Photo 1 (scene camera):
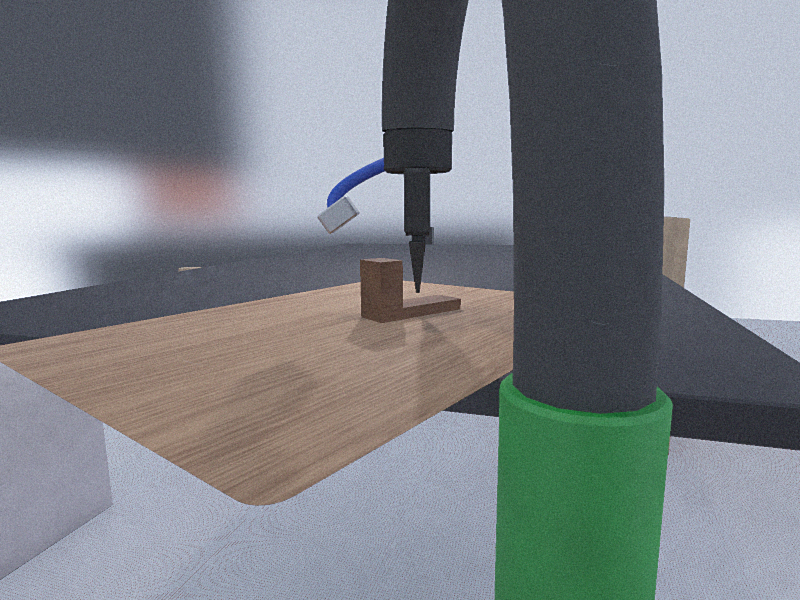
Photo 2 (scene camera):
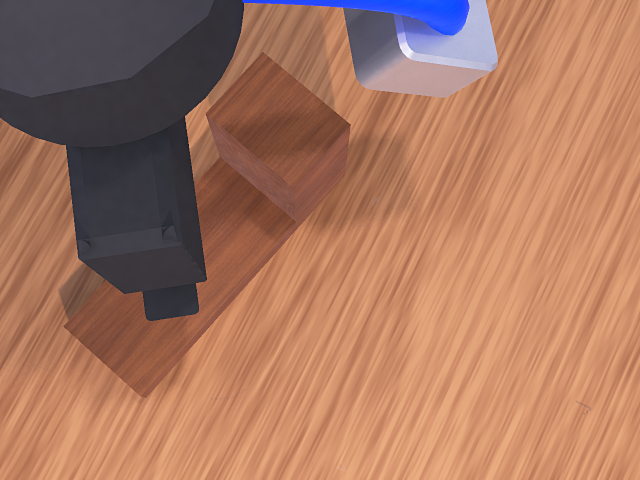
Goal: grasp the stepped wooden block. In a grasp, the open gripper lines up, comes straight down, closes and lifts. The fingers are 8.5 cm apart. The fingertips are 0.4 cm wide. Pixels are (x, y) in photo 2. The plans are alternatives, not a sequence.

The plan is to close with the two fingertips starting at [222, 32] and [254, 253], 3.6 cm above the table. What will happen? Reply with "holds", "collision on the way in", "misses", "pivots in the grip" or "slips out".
slips out

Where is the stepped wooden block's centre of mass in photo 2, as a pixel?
[243, 197]

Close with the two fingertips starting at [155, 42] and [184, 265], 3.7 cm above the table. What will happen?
The fingers miss it, and close on air.
